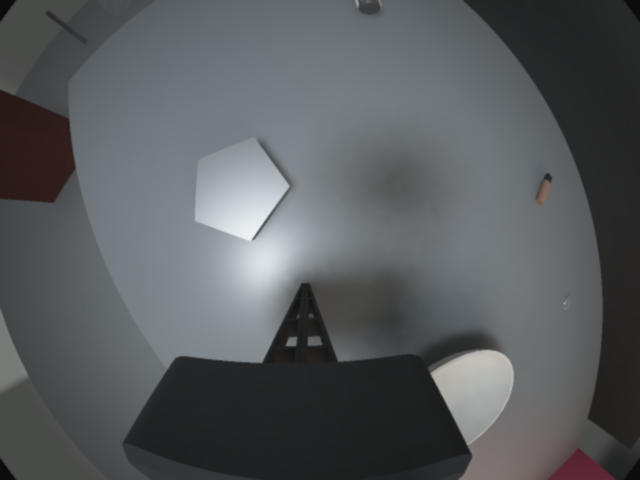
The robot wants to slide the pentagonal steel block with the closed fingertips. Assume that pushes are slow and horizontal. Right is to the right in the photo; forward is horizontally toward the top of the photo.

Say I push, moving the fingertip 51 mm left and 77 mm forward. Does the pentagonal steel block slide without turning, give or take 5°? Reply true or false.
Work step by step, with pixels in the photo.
The push goes from (306, 289) to (239, 188).
In the photo, it goes mostly up.
The center of mass is at (237, 188).
The push's line passes through the center of mass.
Pushing up, through the center of mass, slides it with almost no turn.
Answer: true
